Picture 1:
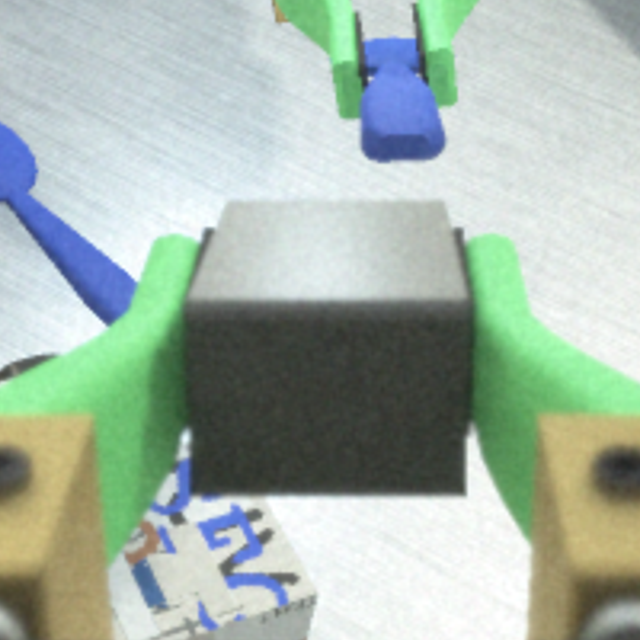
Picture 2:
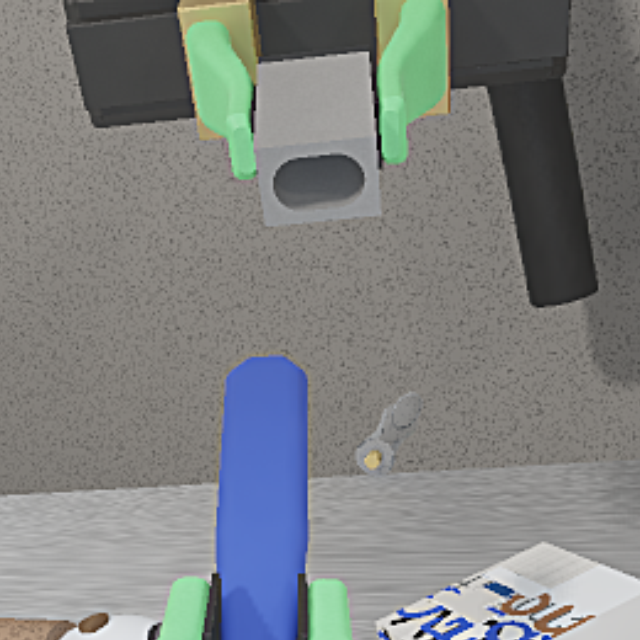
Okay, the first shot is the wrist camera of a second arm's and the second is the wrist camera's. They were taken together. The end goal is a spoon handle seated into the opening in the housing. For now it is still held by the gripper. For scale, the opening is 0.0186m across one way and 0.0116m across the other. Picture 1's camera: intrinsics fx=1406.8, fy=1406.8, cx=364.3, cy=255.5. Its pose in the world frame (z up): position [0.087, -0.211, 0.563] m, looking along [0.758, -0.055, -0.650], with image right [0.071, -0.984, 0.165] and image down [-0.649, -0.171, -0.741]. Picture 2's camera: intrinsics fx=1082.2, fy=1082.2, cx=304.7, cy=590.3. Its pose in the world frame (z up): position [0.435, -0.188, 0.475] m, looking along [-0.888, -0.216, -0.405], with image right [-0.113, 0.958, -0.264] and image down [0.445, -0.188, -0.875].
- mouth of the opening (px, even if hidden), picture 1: [336, 274]
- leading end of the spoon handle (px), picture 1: [403, 146]
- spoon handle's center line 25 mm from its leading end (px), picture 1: [399, 117]
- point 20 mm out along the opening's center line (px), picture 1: [339, 228]
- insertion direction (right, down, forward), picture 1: [0.00, 0.28, -0.96]
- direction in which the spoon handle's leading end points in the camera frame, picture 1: [0.00, 0.28, -0.96]
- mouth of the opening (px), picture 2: [318, 183]
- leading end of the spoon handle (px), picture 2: [266, 365]
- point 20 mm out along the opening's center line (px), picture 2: [320, 239]
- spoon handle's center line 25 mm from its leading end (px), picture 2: [263, 472]
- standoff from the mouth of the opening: 59.1 mm
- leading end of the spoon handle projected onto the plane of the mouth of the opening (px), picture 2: [272, 176]
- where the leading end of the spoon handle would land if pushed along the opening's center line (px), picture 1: [417, 252]

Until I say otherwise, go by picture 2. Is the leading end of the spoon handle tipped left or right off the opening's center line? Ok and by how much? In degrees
0 deg

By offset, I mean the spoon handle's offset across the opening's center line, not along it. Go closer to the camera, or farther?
Farther.

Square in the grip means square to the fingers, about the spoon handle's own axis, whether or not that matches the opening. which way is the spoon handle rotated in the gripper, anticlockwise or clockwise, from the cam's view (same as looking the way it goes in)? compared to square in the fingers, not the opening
anticlockwise
